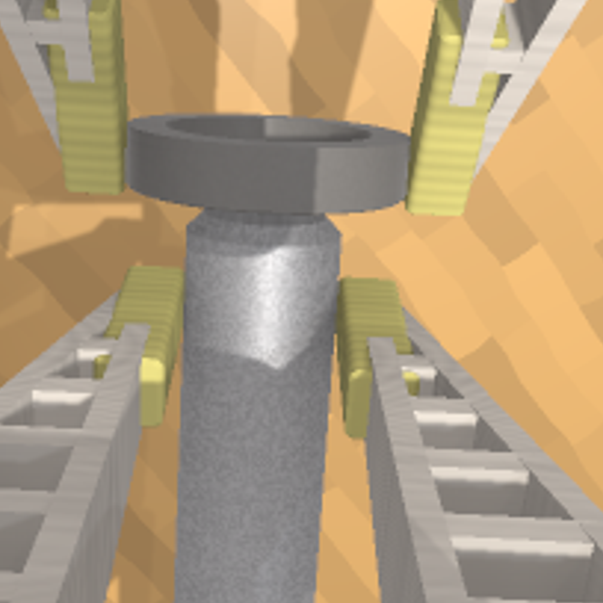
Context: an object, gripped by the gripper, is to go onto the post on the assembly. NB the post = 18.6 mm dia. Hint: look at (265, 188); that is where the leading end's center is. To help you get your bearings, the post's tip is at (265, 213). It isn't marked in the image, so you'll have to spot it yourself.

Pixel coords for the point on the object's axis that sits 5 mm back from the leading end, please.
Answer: (267, 146)
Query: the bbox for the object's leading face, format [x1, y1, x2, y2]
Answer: [126, 167, 405, 215]
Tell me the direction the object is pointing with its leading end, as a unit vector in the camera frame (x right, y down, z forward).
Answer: [-0.05, 0.96, 0.26]
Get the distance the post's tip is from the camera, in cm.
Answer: 12.5 cm
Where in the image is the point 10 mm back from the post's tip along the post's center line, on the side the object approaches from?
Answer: (269, 129)
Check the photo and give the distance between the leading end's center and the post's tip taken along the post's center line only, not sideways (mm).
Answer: 2.7 mm
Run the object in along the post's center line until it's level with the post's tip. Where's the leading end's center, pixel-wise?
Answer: (264, 210)
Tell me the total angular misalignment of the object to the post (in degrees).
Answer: 0°
